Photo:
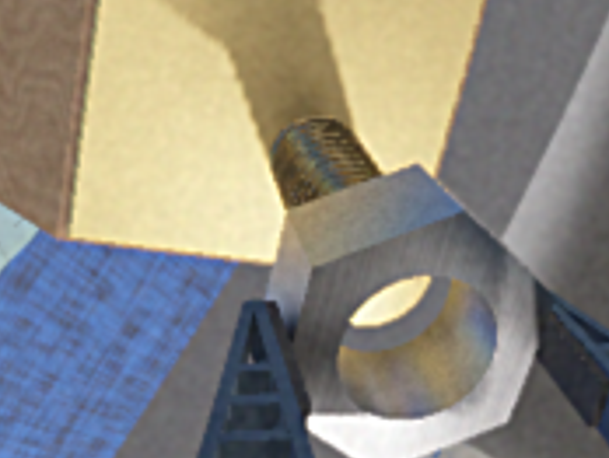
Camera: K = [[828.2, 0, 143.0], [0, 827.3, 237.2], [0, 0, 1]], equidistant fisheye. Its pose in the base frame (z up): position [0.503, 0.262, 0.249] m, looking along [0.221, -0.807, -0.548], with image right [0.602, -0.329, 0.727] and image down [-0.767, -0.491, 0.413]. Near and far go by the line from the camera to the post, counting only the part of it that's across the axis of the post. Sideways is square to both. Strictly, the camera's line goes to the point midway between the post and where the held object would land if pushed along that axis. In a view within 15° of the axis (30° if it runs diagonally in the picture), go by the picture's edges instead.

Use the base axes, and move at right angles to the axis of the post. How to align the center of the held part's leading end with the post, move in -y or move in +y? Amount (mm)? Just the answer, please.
-y, 7 mm
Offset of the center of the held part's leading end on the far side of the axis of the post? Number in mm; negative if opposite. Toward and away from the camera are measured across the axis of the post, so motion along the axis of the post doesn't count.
-8
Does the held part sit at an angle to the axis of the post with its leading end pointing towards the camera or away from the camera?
away
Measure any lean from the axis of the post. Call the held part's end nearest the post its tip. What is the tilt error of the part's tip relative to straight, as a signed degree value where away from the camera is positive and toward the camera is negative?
+4°
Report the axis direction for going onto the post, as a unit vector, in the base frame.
[0.55, -0.47, -0.69]
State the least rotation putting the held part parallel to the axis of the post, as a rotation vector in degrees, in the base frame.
[3, -2, 3]
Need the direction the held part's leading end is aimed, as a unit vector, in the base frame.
[0.50, -0.54, -0.68]
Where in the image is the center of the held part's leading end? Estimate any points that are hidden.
(382, 287)
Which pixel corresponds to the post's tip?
(375, 275)
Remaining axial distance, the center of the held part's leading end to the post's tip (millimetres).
15 mm
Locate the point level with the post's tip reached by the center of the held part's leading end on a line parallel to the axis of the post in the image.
(359, 243)
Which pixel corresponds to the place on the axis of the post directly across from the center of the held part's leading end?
(398, 320)
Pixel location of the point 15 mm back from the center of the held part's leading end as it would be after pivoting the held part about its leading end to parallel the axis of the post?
(407, 340)
